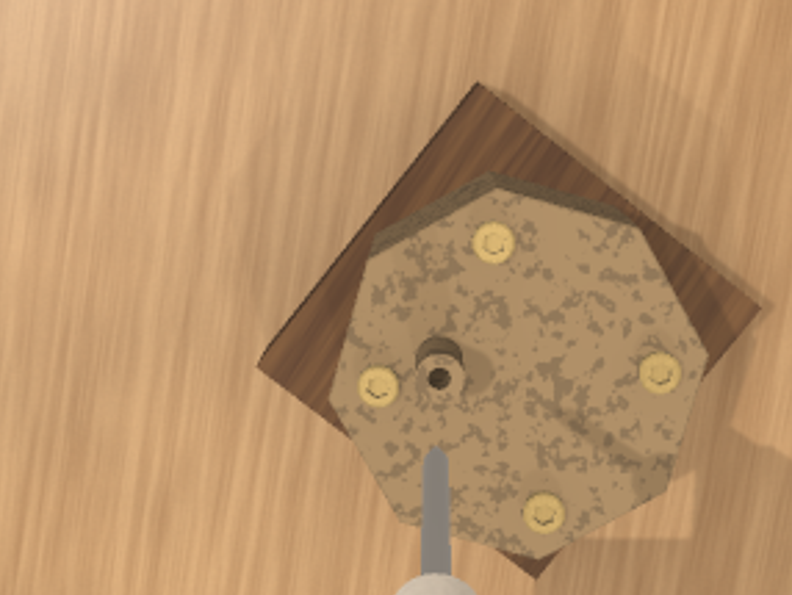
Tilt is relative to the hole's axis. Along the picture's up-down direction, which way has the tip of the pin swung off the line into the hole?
Upward
